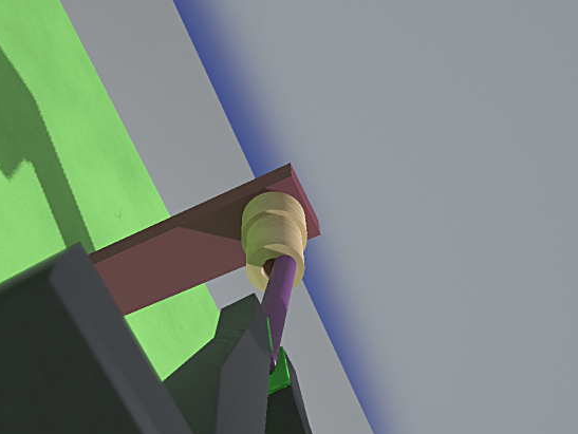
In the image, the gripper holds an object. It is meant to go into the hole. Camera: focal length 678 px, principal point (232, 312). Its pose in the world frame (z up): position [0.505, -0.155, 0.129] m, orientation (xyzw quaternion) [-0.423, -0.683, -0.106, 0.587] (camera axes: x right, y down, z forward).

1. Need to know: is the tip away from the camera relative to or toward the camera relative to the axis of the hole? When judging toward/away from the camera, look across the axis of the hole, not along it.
toward

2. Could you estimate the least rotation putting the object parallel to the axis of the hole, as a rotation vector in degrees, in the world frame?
[0, 0, 16]

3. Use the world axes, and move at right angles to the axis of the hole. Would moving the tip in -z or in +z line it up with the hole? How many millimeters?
3.9 mm -z

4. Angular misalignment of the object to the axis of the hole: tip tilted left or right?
right

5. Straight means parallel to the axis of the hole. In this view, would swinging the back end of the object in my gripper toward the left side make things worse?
Yes

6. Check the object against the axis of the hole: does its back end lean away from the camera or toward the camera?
toward

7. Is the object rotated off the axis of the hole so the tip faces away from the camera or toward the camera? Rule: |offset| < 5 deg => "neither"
away

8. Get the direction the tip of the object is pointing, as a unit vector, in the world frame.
[-0.90, 0.43, -0.01]

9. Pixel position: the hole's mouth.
(275, 269)

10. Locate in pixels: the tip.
(285, 265)

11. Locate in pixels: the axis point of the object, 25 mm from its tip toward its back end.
(278, 290)

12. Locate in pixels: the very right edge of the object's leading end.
(296, 265)

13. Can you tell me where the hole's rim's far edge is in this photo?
(275, 280)

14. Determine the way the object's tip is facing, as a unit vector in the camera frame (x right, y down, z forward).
[0.15, -0.36, 0.92]

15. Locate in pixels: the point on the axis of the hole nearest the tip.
(275, 271)

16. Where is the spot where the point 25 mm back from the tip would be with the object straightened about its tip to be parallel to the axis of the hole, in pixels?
(287, 309)

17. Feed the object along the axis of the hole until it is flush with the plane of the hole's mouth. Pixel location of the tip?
(285, 263)
